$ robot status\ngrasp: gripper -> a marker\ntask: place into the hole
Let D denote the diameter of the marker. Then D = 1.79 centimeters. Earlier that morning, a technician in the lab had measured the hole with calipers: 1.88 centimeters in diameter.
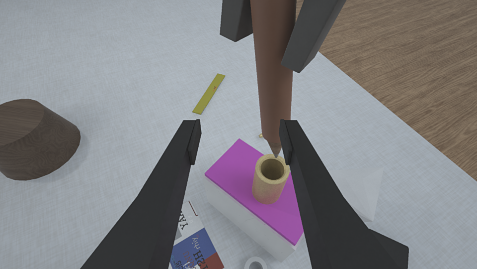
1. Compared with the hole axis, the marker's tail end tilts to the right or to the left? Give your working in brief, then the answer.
Bottom at (276, 157)
50 mm back along its center line: (275, 105)
If it were straight, that would be at (289, 110)
The difference has a component of 15.3 px to the left
At about 1.79 px/mm, that's 15.3 / 1.79 = 8.5 mm
Its tail end leans asin(8.5 / 50) = 10° that way, so its bottom points to the right
=> Left
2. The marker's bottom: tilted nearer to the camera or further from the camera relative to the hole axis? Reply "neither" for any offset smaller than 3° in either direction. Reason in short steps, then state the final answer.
Bottom at (276, 157)
50 mm back along its center line: (275, 105)
If it were straight, that would be at (289, 110)
The difference has a component of 1.9 px further from the camera
At about 1.29 px/mm, that's 1.9 / 1.29 = 1.5 mm
Its tail end leans asin(1.5 / 50) = 2° that way, so its bottom points nearer to the camera
=> neither
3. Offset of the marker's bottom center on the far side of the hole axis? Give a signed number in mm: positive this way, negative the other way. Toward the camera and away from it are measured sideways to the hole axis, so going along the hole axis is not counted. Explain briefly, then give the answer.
Bottom at (276, 157), hole at (272, 168)
Gap along the axis ≈ 15.5 mm
Pushed straight in, it lands at (273, 167)
Its miss has a component of 1.1 px further from the camera
Scale that way ≈ 1.11 px/mm
Offset = 1.1 / 1.11 = 1.0 mm
=> 1.0
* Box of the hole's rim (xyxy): [260, 157, 284, 179]
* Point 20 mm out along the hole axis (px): (276, 154)
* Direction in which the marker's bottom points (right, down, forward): [0.13, 0.65, 0.75]
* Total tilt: 10°
